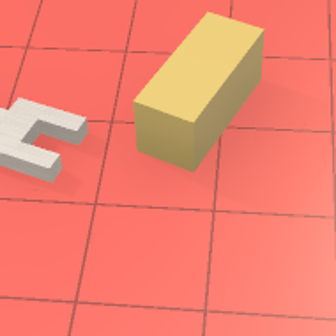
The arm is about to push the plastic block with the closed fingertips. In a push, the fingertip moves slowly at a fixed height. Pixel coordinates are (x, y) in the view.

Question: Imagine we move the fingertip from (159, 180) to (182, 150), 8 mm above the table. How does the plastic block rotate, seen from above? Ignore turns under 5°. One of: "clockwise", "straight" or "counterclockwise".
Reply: straight
